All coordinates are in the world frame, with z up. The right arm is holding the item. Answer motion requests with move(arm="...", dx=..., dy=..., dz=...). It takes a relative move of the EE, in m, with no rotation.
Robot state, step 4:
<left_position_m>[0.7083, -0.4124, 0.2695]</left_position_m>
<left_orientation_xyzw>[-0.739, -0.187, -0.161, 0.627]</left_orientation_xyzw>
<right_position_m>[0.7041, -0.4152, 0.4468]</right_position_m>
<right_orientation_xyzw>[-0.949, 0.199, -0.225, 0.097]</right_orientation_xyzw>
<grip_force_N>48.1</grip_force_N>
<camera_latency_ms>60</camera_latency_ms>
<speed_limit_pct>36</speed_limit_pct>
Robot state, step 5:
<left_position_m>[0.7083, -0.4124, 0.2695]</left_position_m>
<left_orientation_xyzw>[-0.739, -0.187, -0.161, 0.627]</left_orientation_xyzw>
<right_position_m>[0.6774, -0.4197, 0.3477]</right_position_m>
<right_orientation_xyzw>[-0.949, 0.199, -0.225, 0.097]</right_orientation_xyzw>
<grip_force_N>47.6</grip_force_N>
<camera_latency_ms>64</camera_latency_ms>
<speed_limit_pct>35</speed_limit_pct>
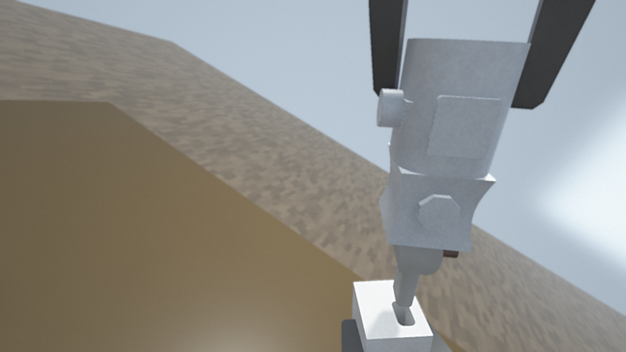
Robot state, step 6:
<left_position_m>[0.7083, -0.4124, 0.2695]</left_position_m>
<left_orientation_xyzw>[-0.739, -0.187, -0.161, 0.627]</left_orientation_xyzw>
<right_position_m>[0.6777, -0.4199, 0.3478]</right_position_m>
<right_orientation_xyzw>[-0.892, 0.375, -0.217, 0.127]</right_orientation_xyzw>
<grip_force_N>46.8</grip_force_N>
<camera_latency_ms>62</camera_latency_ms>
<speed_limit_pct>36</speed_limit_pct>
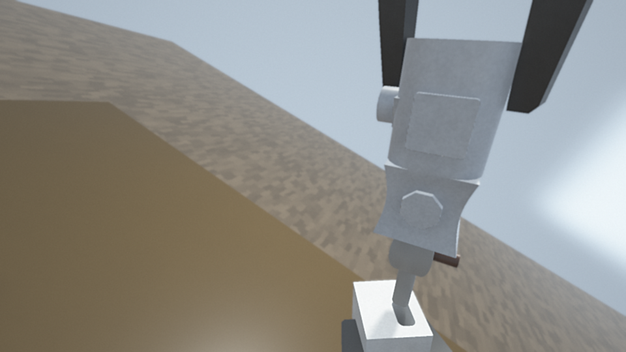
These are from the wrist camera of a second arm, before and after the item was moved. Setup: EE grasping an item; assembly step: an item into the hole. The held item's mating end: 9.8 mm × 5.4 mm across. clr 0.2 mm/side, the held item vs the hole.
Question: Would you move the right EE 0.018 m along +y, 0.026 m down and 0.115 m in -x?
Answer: move(arm="right", dx=-0.1150, dy=0.0180, dz=-0.0260)
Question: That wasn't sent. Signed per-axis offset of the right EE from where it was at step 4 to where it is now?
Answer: [-0.0264, -0.0047, -0.0990]
